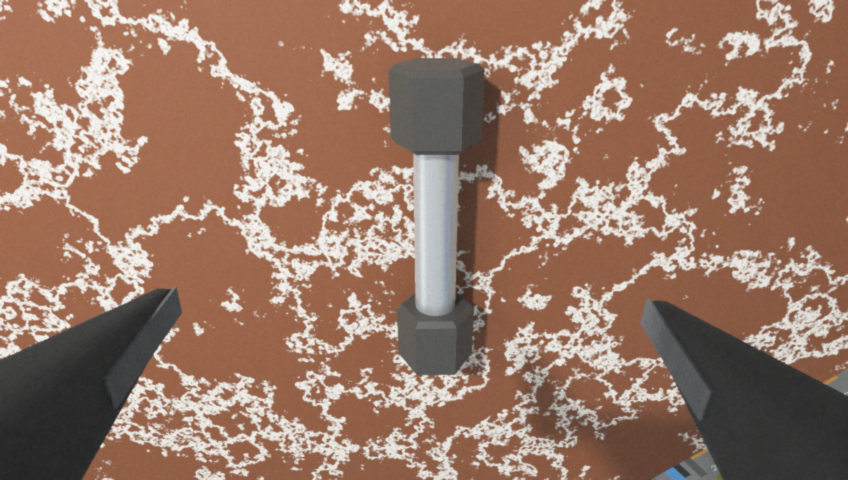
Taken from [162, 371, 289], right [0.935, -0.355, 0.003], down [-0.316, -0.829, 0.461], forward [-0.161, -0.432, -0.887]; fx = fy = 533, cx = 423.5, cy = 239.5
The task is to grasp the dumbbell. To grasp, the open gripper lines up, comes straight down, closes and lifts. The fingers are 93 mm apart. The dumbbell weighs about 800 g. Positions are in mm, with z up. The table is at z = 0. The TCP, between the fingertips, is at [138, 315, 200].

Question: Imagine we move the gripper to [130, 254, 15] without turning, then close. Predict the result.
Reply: It's held firmly, and lifts cleanly.

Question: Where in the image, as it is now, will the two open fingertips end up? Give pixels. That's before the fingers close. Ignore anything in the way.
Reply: [360, 203] and [526, 208]

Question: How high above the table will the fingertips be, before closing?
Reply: 15 mm

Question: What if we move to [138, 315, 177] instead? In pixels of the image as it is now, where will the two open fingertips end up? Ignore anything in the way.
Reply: [219, 244] and [607, 254]

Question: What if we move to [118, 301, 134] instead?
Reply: [231, 239] and [515, 246]

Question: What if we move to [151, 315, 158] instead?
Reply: [285, 195] and [632, 205]
